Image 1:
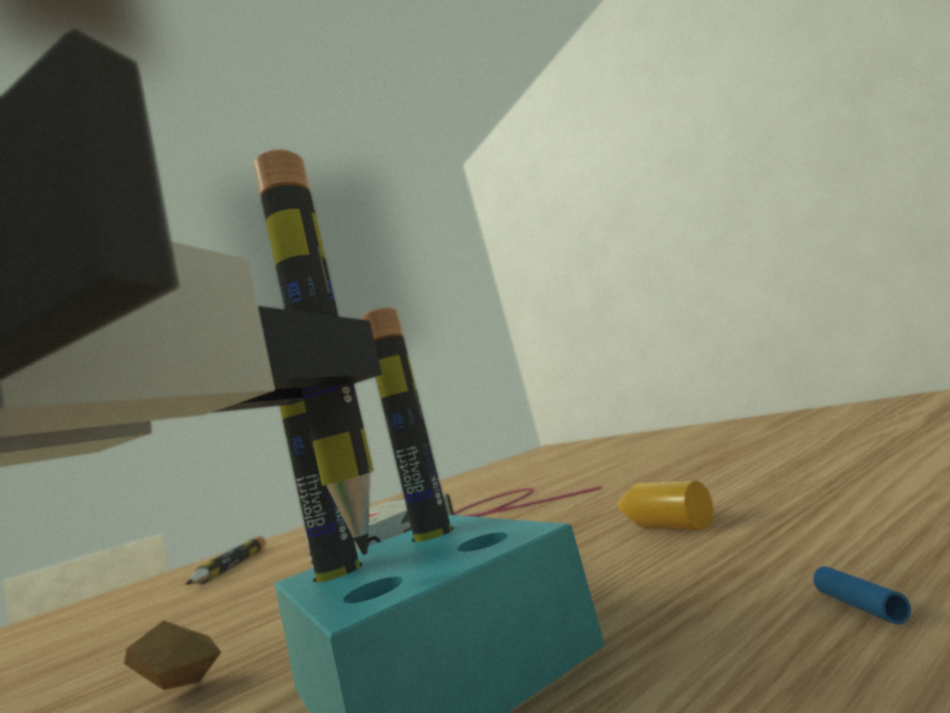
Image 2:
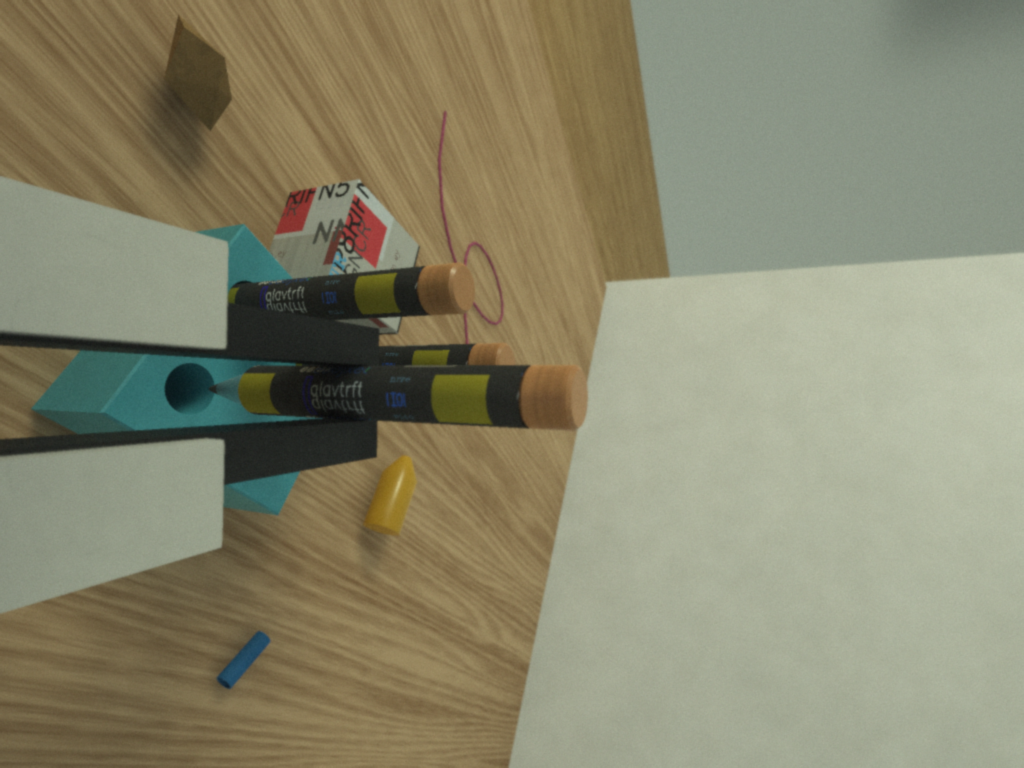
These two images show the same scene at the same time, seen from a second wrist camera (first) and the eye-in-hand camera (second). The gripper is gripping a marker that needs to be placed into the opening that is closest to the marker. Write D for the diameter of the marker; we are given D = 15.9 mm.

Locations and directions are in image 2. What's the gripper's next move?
It's lined up and straight, so guide it straight in.
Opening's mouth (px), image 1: (373, 589)
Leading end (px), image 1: (365, 553)
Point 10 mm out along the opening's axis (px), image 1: (365, 555)
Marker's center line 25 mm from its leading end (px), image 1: (347, 471)
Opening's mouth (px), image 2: (190, 388)
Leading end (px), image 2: (210, 388)
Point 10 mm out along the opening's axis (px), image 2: (210, 389)
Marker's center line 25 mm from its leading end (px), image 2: (263, 390)
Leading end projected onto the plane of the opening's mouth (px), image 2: (190, 388)
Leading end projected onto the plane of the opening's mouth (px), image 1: (373, 589)
